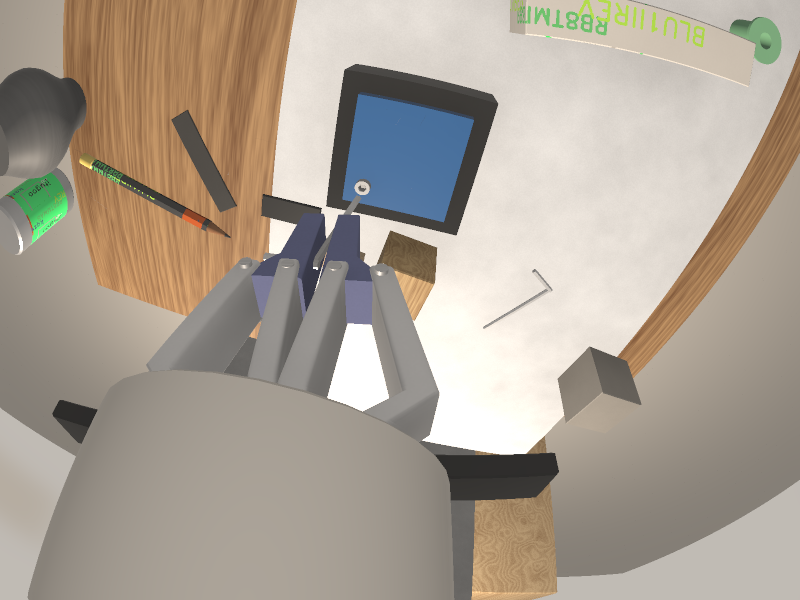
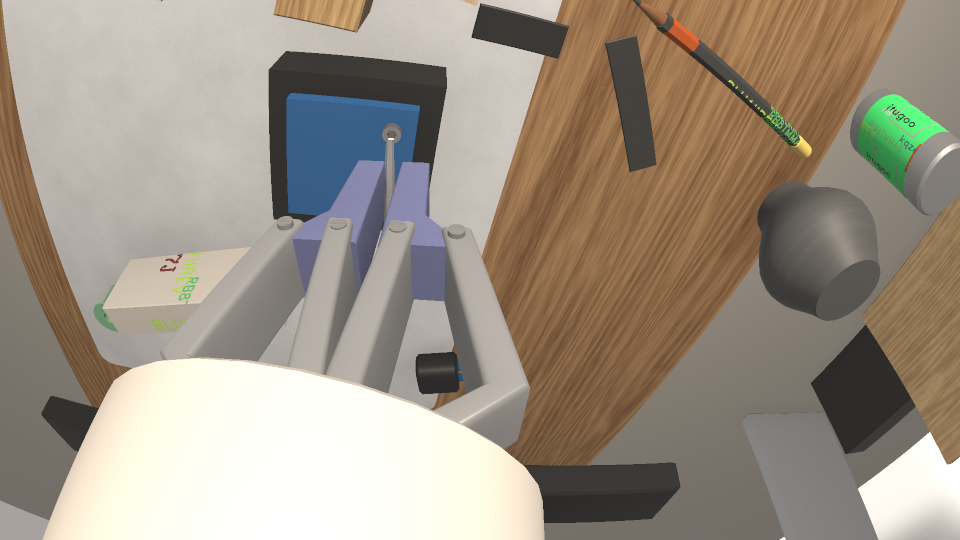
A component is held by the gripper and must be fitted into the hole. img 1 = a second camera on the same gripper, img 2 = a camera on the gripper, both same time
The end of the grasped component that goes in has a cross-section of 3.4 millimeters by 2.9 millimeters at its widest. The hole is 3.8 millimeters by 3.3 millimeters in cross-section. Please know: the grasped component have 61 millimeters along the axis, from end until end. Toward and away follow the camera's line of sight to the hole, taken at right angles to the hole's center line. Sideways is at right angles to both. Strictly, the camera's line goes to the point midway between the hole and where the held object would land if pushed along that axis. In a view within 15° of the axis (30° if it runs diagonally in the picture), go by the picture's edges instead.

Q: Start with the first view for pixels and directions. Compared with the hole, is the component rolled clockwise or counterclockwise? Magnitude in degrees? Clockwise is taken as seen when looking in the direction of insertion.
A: Hard to tell from this view: probably between 16° clockwise and 16° counterclockwise. I'd look again from closer, or from another side.
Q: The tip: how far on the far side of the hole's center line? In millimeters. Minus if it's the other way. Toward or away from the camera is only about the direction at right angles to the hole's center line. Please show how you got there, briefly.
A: The first view: tip at [358, 198], hole at [362, 188]
The second view: tip at [389, 143], hole at [391, 135]
Let g be the gap along the axis, d the offset away from the first view's camera, and s the offset to the right in the first view
s ≈ 0.3 mm
In the first view it looks 5.3 mm out along the axis: 0.45 g + 0.9 d = 5.3
In the second view it looks 3.3 mm out along the axis: 0.45 g - 0.88 d - 0.17 s = 3.3
Solving: g = 9.6 mm, d = 1.1 mm
Answer: 1.1
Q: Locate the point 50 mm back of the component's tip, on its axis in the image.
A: [323, 251]
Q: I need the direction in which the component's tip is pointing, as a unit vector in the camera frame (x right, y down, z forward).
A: [0.18, -0.62, 0.76]
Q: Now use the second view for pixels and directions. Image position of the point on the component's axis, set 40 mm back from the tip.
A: [389, 200]
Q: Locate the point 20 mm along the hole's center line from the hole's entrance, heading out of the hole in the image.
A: [387, 158]
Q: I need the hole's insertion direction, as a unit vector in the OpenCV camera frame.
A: [-0.07, -0.66, 0.74]
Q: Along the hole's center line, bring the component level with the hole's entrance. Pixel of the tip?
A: [391, 132]
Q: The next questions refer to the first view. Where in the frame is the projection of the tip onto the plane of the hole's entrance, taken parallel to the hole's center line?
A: [361, 190]
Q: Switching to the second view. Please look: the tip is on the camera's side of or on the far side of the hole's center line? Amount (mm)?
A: Camera's side, 1.1 mm
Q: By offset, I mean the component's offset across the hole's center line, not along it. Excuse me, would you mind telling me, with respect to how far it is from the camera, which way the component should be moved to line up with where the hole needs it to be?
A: Farther from the camera
